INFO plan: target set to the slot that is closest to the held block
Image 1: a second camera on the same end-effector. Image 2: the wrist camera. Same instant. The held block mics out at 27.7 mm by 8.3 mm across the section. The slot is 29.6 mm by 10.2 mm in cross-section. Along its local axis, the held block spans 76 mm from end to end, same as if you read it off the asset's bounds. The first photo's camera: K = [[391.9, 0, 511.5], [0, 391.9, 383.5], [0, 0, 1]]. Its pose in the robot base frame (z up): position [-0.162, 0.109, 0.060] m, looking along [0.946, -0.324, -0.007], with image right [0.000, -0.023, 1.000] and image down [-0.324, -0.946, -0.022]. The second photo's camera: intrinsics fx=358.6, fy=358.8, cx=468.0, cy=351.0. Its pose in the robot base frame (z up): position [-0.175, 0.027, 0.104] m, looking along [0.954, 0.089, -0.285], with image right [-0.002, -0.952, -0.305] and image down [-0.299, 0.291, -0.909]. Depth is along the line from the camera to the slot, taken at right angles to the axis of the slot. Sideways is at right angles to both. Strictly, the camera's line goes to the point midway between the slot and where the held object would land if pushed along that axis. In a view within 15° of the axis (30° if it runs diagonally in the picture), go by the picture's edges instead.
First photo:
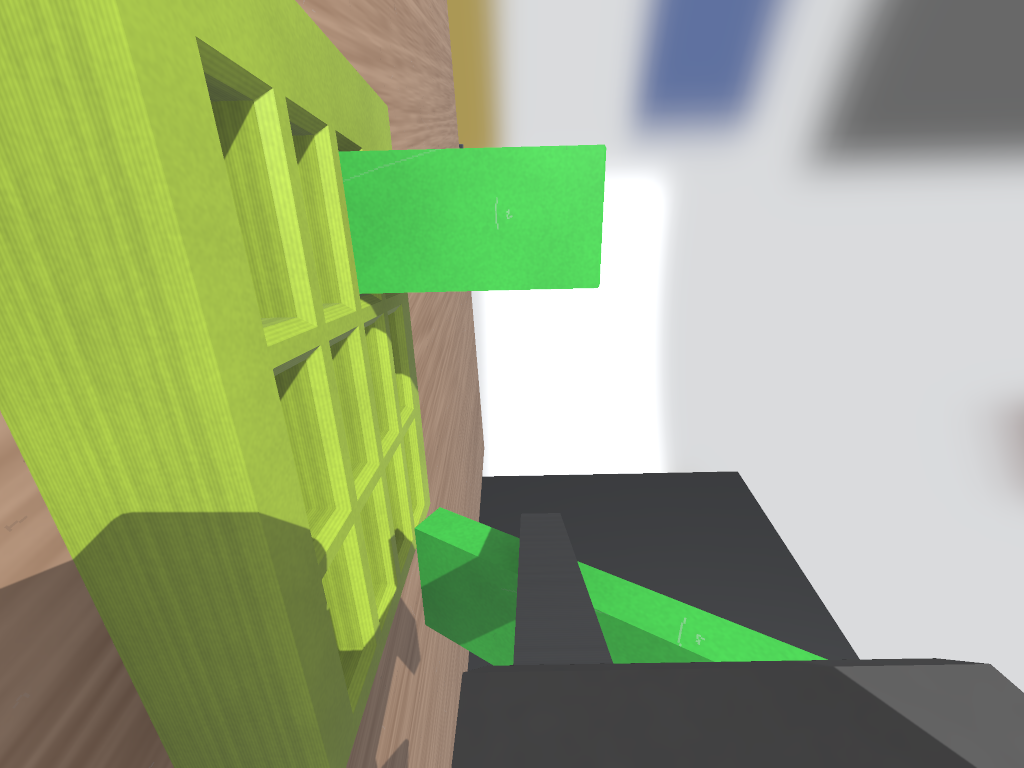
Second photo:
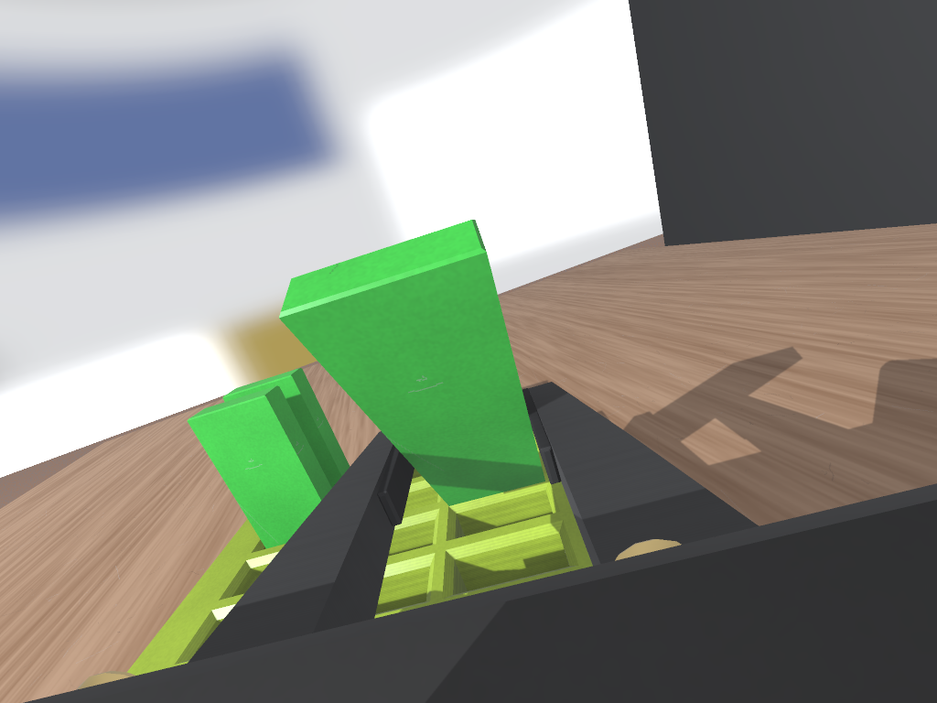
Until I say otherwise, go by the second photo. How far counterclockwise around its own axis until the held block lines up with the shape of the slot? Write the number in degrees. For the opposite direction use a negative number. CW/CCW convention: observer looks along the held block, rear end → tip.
0
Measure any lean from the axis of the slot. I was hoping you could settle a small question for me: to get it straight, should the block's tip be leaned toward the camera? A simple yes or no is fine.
Yes
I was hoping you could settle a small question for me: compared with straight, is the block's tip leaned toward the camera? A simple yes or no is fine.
No
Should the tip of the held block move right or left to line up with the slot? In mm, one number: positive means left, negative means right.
1.1
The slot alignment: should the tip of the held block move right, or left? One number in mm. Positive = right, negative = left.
-1.1
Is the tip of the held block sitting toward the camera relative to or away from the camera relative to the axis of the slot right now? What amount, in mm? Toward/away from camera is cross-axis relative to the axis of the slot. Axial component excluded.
toward, 2.9 mm
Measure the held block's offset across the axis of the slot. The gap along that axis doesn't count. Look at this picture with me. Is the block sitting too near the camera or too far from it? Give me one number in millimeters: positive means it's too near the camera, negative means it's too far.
+2.9 mm
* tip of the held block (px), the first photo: x=430, y=565
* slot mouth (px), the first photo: x=381, y=553
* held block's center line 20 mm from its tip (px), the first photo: x=503, y=601
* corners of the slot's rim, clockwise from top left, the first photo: x=379, y=487, x=394, y=584, x=382, y=618, x=364, y=515
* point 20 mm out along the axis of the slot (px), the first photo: x=464, y=551
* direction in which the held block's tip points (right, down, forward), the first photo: [-0.86, -0.15, 0.48]
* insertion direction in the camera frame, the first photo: [-1.00, 0.02, 0.01]
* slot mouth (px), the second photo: x=500, y=508
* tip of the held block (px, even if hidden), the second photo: x=494, y=480
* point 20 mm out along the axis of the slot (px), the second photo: x=480, y=453
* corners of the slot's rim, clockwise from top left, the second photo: x=454, y=508, x=544, y=484, x=551, y=508, x=452, y=534
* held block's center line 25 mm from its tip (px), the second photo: x=472, y=440
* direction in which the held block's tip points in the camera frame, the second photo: [0.25, 0.64, 0.73]
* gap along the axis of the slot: 12.3 mm
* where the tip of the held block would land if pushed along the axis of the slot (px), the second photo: x=505, y=513
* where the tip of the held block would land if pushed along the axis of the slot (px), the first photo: x=378, y=566
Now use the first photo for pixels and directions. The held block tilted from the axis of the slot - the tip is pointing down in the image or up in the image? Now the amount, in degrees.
up, 20 deg
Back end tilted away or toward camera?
toward
